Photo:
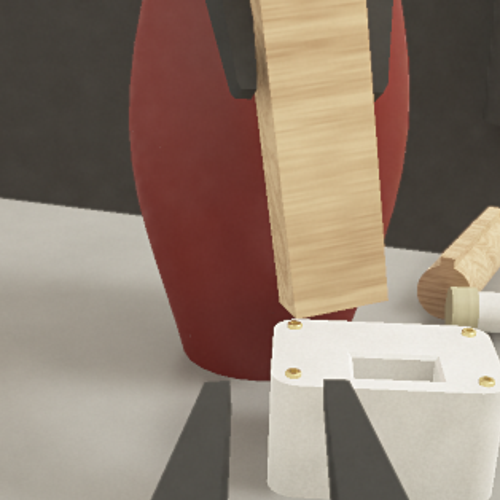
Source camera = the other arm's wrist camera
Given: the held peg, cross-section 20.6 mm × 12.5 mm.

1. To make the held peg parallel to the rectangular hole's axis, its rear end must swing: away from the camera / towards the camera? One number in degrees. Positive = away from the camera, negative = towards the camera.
-2

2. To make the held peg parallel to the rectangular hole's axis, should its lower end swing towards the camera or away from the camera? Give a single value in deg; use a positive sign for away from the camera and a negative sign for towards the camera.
2

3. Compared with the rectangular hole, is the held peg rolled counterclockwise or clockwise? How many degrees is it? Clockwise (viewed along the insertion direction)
17° counterclockwise

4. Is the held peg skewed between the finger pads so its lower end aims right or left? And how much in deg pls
9° right

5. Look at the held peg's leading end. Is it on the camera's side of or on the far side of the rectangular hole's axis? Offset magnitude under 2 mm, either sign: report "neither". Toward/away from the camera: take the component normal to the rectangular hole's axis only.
camera's side

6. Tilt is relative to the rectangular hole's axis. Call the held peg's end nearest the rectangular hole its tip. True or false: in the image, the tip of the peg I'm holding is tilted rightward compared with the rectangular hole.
True

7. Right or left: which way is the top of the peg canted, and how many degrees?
Left, 9 degrees
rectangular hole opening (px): (395, 366)
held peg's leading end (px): (333, 301)
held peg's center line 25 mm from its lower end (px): (322, 187)
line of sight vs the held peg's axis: 71°
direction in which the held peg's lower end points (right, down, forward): [0.11, 0.91, 0.39]
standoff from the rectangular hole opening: 26.1 mm
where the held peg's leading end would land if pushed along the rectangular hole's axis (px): (326, 408)
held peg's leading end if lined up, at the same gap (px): (405, 267)
